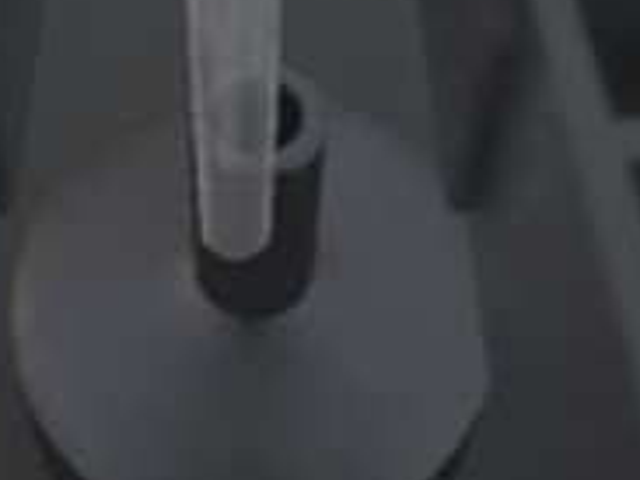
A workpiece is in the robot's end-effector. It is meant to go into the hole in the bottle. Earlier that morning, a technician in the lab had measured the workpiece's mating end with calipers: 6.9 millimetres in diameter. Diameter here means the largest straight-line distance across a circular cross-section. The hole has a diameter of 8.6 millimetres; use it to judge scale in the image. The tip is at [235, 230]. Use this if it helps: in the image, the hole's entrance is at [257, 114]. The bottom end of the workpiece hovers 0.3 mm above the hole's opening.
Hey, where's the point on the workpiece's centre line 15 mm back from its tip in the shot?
[234, 113]
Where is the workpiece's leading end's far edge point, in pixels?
[236, 203]
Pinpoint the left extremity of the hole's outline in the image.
[210, 113]
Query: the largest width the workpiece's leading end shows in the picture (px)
65
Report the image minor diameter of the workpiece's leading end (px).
55
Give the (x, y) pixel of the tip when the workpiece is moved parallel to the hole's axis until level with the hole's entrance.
[235, 233]
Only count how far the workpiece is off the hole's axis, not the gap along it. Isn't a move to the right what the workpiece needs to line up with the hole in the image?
Yes
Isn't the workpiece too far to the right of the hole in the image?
No
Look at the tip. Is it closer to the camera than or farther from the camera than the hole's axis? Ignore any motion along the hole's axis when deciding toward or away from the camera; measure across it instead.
closer
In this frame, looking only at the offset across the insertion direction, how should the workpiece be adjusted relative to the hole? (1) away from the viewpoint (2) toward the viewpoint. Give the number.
1
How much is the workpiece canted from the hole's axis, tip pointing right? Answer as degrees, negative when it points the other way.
0.5
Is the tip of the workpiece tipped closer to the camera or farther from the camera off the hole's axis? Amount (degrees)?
3.9° closer
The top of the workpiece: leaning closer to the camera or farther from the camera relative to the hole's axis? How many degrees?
3.9° farther
